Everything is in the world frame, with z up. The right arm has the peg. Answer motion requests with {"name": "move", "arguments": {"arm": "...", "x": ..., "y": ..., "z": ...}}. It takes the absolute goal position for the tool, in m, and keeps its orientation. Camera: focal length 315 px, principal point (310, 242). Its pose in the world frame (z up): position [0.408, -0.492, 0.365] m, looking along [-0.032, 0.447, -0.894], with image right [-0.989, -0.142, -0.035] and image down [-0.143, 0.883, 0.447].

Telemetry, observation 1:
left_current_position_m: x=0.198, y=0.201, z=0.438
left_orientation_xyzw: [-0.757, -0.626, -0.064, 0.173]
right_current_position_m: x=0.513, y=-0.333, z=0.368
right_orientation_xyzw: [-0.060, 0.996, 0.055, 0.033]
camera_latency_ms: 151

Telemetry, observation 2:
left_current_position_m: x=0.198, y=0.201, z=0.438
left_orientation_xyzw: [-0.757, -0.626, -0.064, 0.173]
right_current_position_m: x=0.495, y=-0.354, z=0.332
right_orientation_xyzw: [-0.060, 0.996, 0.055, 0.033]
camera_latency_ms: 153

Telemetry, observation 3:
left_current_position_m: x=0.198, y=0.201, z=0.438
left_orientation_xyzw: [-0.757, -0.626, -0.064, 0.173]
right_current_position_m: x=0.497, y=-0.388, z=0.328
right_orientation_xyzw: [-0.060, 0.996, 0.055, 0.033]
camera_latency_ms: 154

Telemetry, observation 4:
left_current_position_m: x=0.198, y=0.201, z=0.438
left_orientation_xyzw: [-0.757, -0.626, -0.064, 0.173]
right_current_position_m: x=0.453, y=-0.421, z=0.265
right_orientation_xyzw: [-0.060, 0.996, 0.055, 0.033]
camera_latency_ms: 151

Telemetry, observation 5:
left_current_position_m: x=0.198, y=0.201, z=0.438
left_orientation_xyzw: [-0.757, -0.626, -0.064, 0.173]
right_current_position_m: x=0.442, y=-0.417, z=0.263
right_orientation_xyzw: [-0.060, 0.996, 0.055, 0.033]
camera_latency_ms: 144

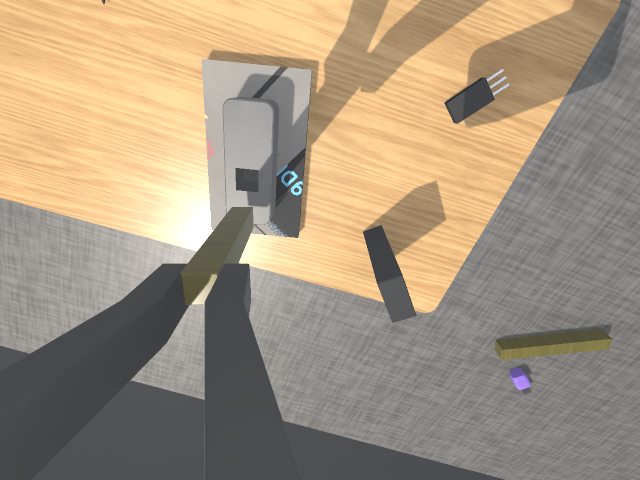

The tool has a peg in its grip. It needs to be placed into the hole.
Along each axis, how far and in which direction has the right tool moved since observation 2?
x=-0.053, y=-0.063, z=-0.069

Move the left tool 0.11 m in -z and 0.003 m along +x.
{"name": "move", "arguments": {"arm": "left", "x": 0.201, "y": 0.201, "z": 0.328}}

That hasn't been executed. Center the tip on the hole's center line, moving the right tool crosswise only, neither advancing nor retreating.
{"name": "move", "arguments": {"arm": "right", "x": 0.444, "y": -0.437, "z": 0.263}}
